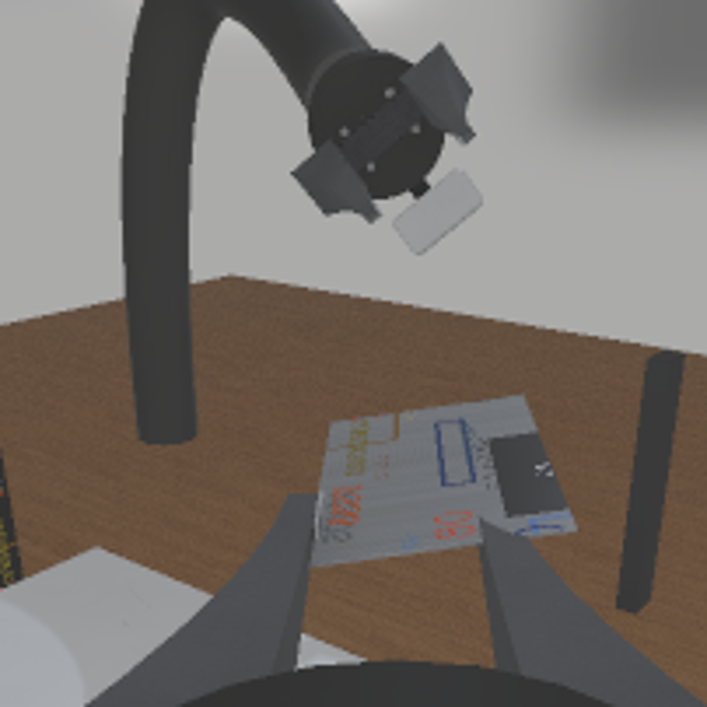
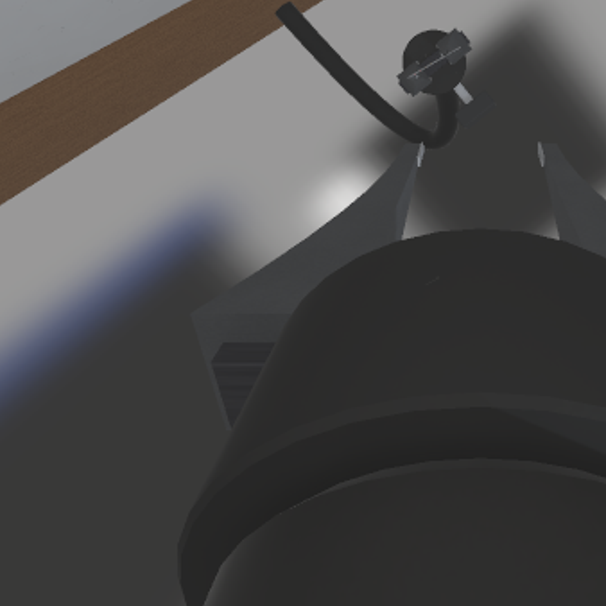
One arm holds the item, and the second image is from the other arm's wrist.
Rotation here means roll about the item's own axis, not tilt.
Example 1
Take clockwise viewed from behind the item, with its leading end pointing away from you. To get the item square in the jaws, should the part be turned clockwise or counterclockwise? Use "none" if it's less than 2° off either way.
clockwise

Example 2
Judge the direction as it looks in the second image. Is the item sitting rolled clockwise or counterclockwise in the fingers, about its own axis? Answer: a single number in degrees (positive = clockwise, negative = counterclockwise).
9

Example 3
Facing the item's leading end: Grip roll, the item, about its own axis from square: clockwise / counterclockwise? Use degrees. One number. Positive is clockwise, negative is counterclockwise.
9

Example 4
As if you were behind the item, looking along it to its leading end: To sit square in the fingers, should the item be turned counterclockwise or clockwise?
clockwise
